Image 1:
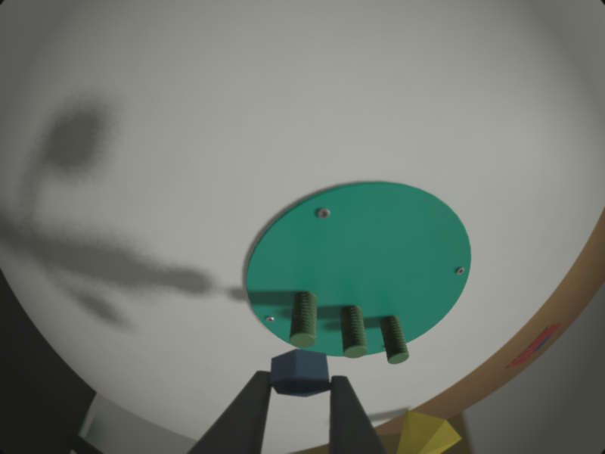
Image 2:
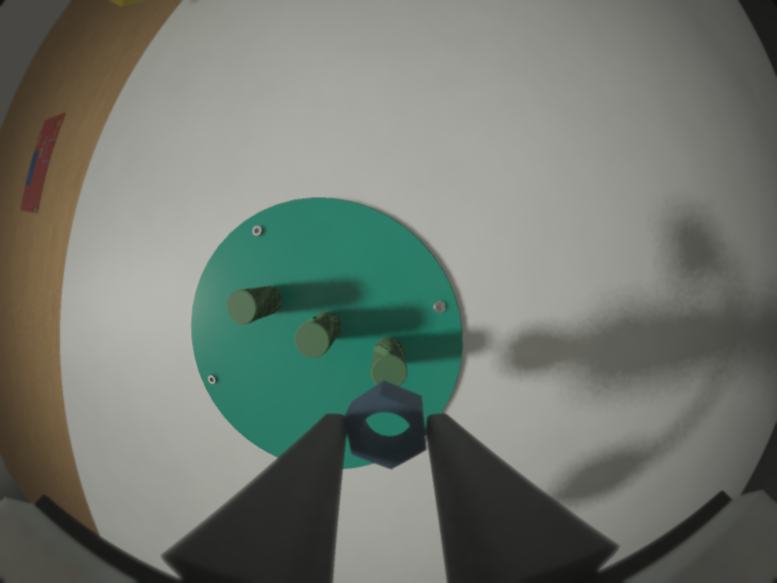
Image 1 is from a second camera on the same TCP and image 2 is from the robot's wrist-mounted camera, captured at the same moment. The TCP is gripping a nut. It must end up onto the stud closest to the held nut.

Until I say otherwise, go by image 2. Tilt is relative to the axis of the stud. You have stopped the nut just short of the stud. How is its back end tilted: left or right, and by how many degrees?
Left, 5°
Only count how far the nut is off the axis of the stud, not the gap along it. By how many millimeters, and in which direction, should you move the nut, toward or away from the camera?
8 mm toward the camera
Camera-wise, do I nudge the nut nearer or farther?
nearer
